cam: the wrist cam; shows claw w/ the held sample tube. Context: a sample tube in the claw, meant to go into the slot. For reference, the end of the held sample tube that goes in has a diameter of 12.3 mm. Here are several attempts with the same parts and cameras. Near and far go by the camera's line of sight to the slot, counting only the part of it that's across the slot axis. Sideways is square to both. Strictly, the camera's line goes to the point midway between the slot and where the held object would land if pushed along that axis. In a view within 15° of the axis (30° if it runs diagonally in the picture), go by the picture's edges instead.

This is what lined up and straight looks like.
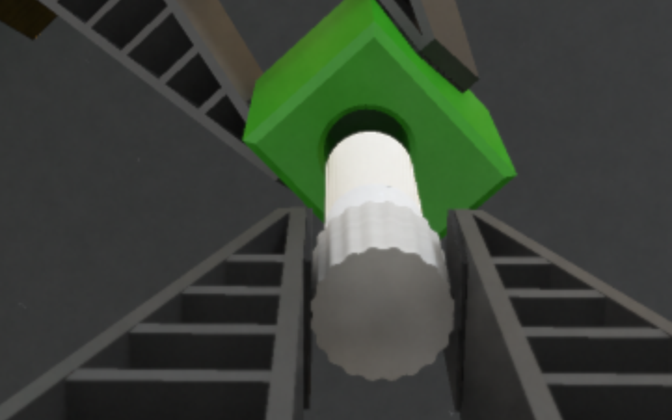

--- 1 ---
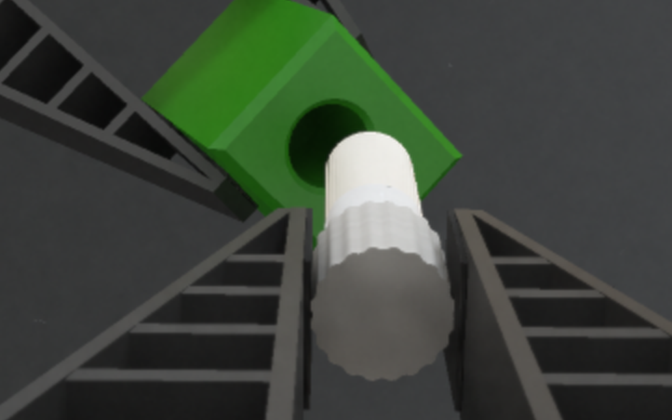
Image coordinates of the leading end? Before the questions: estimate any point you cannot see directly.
[369, 171]

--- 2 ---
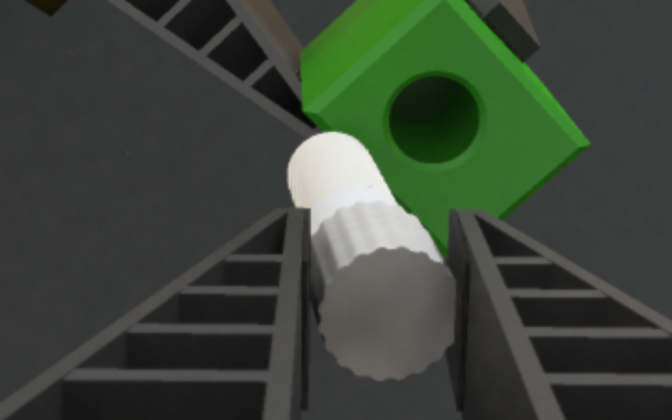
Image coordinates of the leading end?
[330, 172]

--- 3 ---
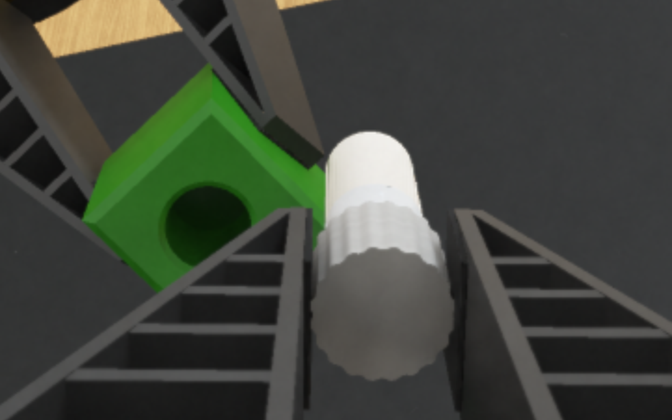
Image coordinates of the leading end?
[369, 171]

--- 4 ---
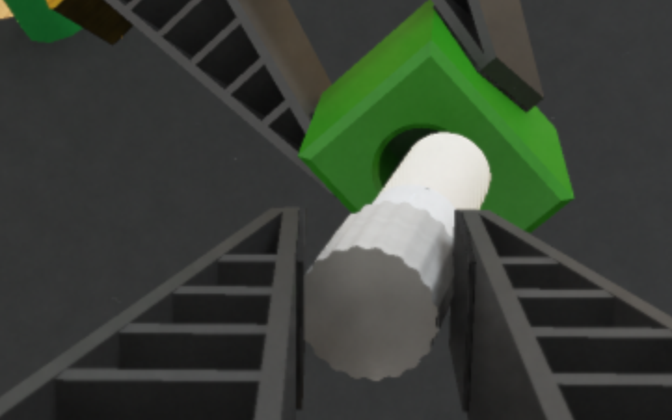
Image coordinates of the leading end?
[447, 173]

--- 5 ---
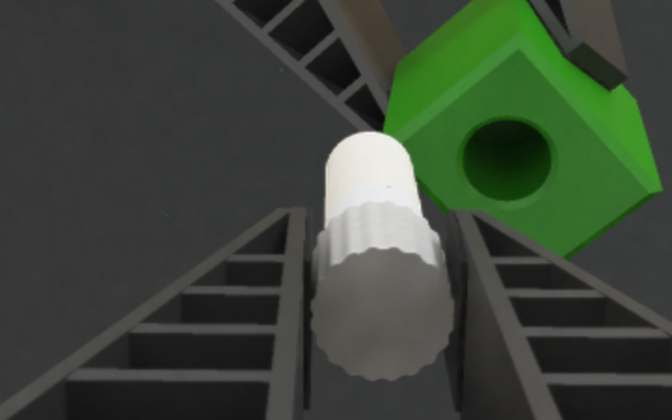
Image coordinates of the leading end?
[369, 171]

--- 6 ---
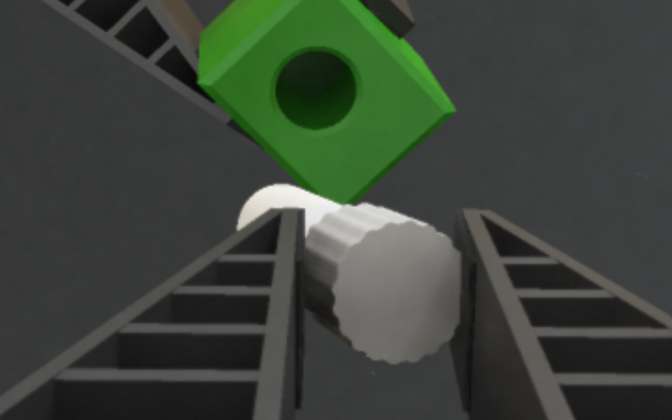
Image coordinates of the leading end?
[278, 226]

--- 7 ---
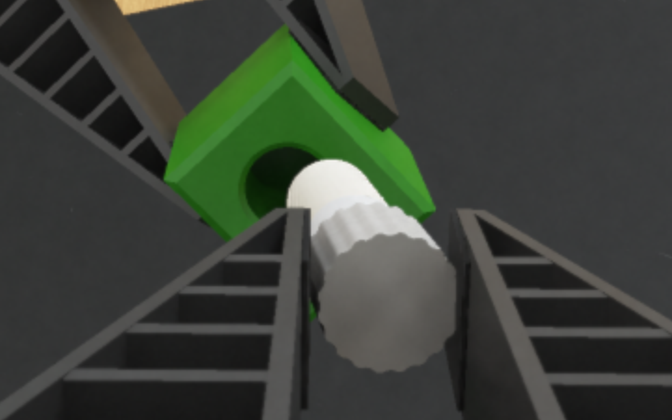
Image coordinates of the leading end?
[329, 200]
